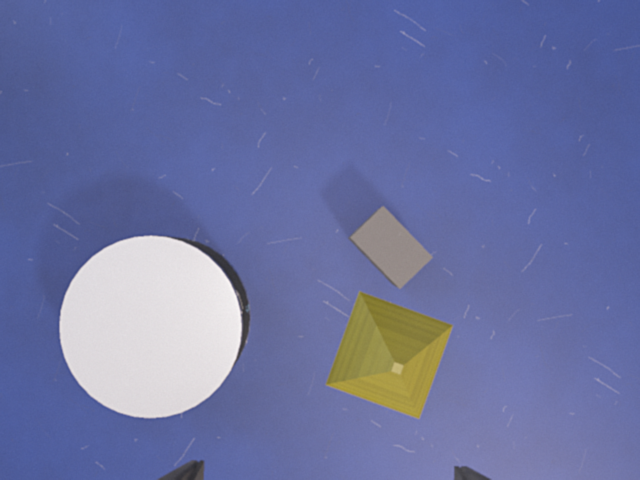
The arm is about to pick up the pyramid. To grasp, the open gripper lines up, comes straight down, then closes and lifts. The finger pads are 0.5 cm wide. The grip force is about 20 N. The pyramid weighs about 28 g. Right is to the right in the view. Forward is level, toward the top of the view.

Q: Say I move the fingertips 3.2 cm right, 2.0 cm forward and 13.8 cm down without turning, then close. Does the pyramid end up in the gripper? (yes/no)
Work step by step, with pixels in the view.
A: Open fingertips: (324, 314) and (446, 317)
Their height above the table: 0.9 cm
Way in: clear.
The fingers overlap it by 0.4 cm from their tips.
They meet a corner or a slope.
That's too steep for friction to hold.
Answer: no

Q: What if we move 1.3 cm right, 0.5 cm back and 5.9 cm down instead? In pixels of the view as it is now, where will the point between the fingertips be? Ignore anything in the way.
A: (361, 414)

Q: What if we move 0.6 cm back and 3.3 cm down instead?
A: (327, 445)
